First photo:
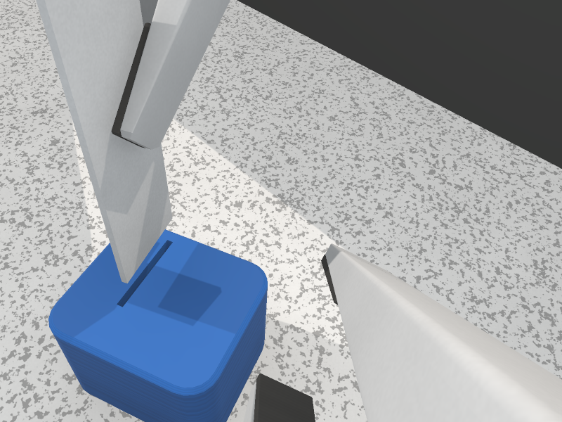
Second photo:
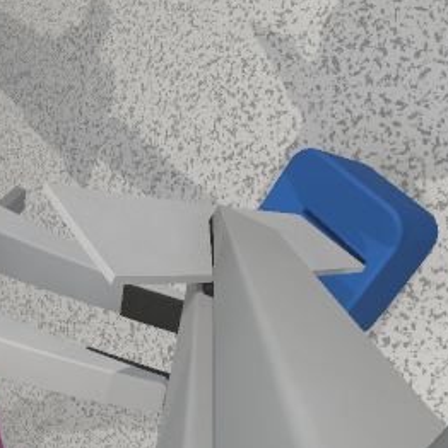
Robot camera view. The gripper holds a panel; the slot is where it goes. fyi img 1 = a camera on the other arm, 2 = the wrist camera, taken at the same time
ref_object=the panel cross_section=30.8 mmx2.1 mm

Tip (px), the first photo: (148,248)
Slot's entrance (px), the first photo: (146,271)
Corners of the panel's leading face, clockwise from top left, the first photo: (167,217), (172,218), (127,284), (121,282)
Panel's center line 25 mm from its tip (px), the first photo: (137,197)
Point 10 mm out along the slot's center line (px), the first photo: (142,253)
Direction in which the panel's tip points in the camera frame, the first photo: [-0.05, 0.68, 0.73]
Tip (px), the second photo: (329,242)
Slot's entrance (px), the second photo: (333,236)
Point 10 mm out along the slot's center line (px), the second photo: (319,235)
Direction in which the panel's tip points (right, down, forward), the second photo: [0.69, 0.21, 0.70]
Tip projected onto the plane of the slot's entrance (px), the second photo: (341,242)
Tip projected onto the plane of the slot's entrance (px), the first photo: (151,263)
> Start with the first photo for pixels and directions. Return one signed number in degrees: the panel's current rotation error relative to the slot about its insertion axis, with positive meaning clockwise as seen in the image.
-4
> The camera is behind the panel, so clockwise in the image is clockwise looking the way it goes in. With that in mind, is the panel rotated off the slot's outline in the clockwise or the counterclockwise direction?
It's rotated off in the counterclockwise direction.
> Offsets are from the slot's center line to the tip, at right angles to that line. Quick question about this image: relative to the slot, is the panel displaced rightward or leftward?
It's displaced rightward.
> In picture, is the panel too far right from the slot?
Yes
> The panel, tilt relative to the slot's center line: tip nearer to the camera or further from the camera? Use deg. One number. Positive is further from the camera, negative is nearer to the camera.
1
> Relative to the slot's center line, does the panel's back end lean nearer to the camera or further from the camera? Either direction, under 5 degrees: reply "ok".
ok
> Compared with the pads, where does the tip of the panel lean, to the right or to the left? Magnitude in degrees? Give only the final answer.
0 degrees
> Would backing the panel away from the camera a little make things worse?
Yes
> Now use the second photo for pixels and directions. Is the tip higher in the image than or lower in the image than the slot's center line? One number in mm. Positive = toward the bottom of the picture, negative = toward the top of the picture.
2.1
